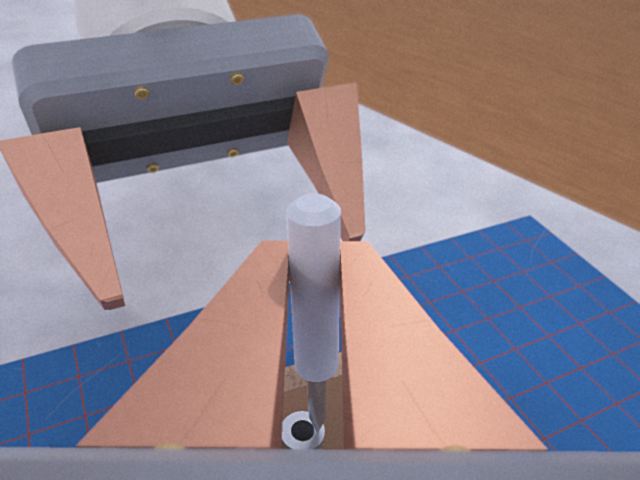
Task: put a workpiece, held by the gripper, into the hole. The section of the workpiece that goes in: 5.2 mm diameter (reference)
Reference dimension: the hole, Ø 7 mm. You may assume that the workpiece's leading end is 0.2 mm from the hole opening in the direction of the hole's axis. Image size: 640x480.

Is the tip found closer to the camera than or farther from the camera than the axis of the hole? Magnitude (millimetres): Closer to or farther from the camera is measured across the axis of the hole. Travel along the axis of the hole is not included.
0.1 mm closer
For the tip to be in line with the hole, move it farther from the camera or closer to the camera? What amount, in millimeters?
0.1 mm farther
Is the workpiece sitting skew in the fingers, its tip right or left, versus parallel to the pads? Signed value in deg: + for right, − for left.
+1.4
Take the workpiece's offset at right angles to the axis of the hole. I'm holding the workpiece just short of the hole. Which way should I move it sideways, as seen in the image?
Left.
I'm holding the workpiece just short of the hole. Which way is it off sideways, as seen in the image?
Right.
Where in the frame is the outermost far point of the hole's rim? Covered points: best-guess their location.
(303, 420)
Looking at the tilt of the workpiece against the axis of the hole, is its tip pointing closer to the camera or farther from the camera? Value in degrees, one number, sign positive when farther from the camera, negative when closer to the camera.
-3.2
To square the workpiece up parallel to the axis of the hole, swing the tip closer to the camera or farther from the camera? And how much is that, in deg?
3.2° farther
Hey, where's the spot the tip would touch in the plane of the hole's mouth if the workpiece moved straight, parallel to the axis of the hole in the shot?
(317, 431)
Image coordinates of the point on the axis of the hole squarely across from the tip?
(302, 430)
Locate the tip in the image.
(317, 431)
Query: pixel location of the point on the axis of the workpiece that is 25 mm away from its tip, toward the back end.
(316, 374)
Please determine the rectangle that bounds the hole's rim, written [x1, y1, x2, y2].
[290, 420, 314, 441]
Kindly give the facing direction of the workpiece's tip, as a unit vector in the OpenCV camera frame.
[0.01, 0.81, 0.59]
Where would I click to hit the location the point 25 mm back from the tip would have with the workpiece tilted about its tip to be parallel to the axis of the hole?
(322, 379)
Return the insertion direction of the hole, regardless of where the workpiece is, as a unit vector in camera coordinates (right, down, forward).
[-0.05, 0.77, 0.63]
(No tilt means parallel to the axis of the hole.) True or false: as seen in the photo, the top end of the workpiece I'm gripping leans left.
True
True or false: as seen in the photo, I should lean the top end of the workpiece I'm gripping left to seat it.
False
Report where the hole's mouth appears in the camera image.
(302, 430)
